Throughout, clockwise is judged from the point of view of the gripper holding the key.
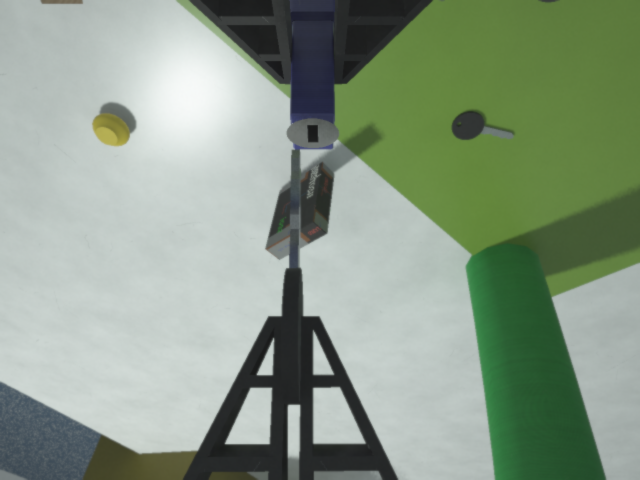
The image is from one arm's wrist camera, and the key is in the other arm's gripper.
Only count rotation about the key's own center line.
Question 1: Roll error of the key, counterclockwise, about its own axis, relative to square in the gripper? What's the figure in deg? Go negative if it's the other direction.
0
